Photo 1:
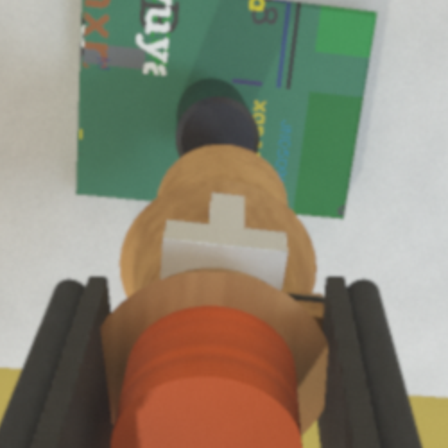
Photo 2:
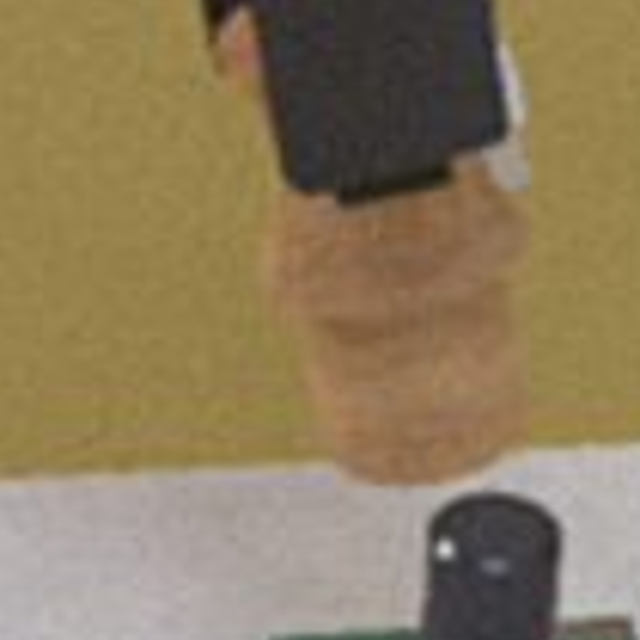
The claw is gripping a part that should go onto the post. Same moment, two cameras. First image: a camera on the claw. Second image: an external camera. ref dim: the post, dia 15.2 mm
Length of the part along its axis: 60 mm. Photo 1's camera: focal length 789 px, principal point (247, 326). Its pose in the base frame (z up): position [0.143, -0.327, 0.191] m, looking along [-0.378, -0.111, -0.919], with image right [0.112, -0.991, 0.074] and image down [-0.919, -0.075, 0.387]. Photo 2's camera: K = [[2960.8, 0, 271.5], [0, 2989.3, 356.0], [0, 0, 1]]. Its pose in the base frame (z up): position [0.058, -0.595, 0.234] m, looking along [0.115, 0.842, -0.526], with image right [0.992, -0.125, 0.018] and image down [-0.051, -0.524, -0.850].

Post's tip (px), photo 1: (218, 141)
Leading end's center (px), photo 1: (222, 206)
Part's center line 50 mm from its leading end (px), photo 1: (210, 391)
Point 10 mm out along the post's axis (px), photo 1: (220, 151)
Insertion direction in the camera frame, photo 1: [-0.07, -0.39, 0.92]
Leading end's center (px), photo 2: (426, 431)
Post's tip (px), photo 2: (496, 524)
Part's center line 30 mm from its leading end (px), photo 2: (382, 180)
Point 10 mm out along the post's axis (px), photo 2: (501, 447)
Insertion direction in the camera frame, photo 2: [-0.02, 0.85, 0.53]
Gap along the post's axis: 13.3 mm
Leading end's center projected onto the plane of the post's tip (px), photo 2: (420, 535)
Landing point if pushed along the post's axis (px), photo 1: (219, 188)

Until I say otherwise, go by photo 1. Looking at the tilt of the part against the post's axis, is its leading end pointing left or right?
Right

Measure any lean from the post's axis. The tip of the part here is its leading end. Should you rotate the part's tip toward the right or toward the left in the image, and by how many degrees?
Toward the left, 4°

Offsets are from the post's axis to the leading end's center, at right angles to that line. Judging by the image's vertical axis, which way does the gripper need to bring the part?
Up

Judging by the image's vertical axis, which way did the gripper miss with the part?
Down

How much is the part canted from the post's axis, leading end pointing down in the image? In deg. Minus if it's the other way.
-10

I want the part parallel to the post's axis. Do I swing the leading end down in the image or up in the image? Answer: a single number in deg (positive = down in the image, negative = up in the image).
10

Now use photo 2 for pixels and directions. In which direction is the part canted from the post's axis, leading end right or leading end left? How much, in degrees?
Right, 11 degrees
